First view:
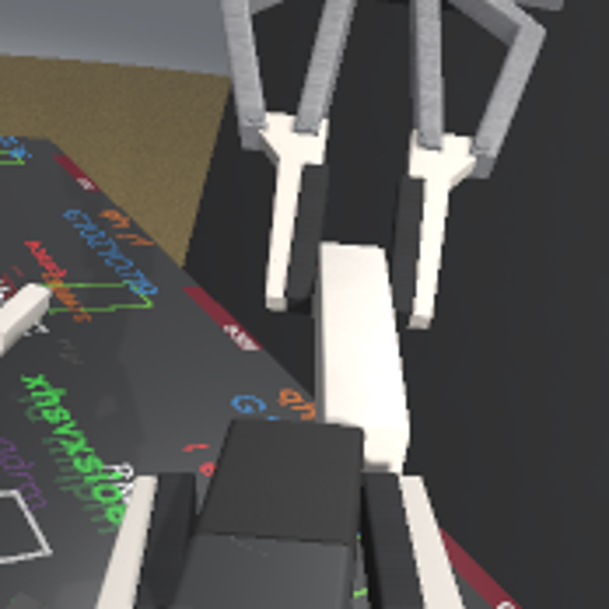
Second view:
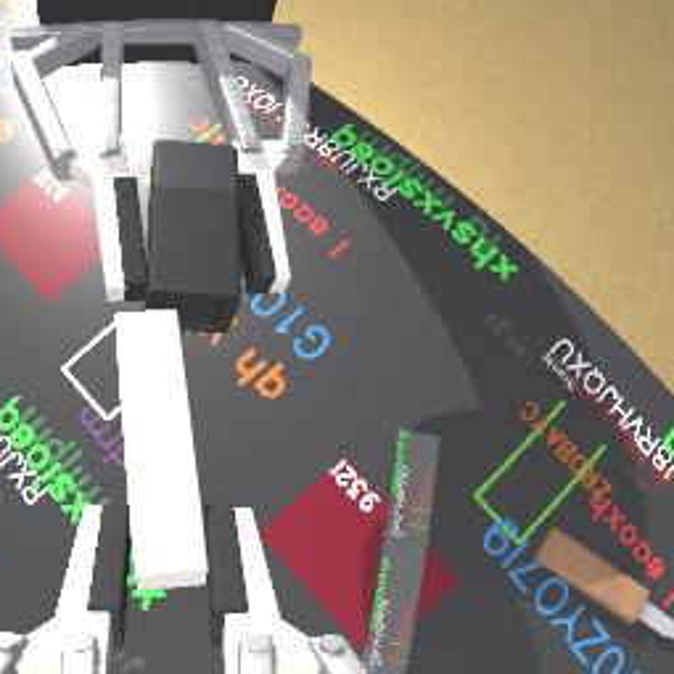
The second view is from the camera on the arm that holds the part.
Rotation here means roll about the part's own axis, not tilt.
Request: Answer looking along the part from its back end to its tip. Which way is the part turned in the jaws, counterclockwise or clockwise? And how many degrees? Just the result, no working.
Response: counterclockwise, 1°
